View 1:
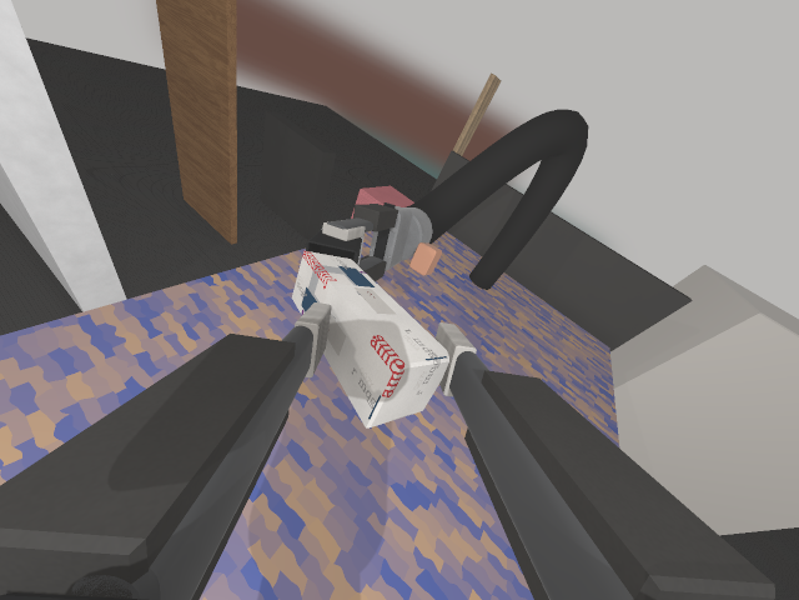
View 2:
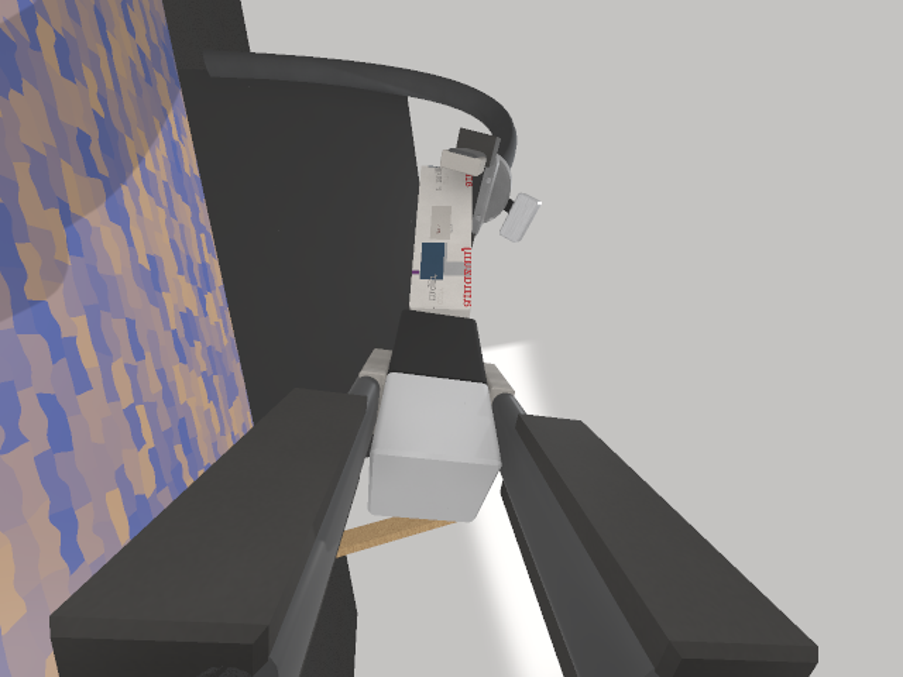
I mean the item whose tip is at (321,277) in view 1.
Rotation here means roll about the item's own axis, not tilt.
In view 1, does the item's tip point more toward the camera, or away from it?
Away
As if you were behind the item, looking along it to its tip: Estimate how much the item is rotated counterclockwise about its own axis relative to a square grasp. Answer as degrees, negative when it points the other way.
-13
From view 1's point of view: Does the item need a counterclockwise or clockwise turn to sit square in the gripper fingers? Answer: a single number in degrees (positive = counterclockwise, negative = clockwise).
13
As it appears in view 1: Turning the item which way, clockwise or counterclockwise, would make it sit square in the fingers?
Counterclockwise
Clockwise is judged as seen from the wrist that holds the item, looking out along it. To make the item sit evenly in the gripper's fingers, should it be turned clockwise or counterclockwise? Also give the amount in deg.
Counterclockwise, 13 degrees
